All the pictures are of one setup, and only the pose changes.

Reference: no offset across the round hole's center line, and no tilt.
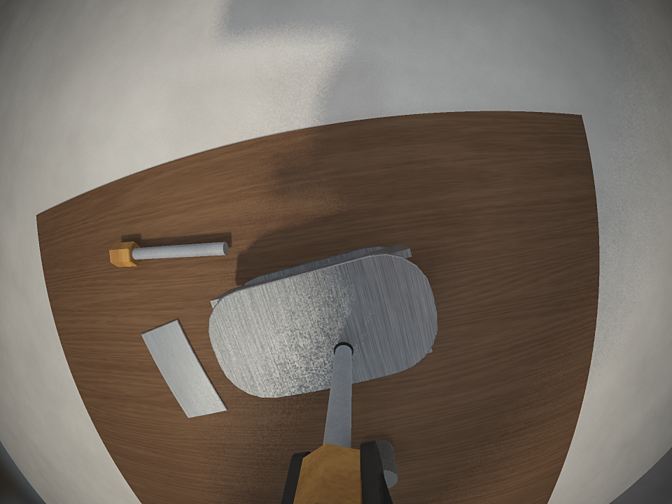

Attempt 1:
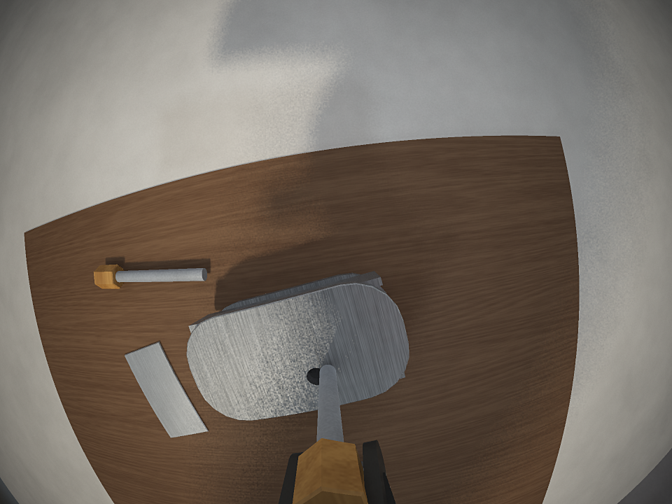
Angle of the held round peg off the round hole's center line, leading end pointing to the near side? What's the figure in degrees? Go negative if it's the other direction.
-5
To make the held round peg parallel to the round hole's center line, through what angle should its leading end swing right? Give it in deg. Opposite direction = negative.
2

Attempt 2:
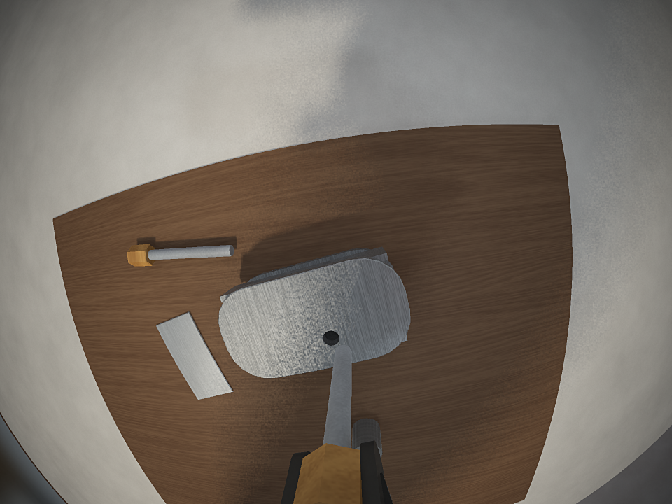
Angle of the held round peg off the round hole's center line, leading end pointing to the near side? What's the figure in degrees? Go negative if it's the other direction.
-2
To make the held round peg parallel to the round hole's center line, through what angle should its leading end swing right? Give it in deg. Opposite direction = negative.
0
